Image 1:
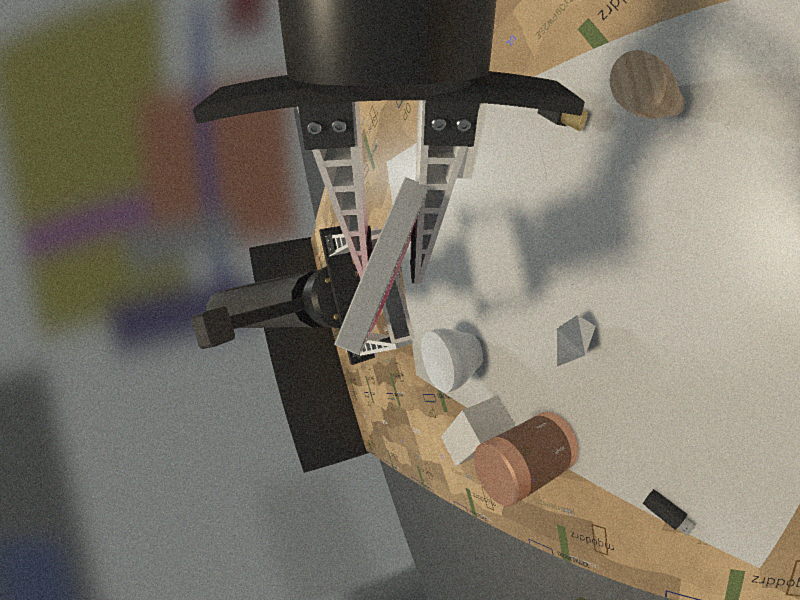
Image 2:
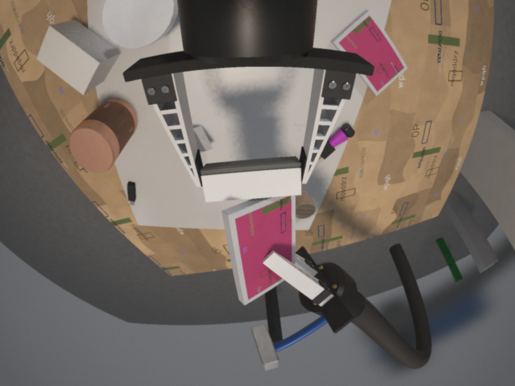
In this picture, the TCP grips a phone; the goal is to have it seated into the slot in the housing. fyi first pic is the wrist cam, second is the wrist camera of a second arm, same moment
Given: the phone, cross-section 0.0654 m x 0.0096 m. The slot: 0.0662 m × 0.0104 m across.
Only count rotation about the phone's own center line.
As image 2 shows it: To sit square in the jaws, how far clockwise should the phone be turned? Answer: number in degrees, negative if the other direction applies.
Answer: +24
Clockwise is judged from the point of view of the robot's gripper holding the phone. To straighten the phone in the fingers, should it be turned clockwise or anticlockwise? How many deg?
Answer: 24° anticlockwise
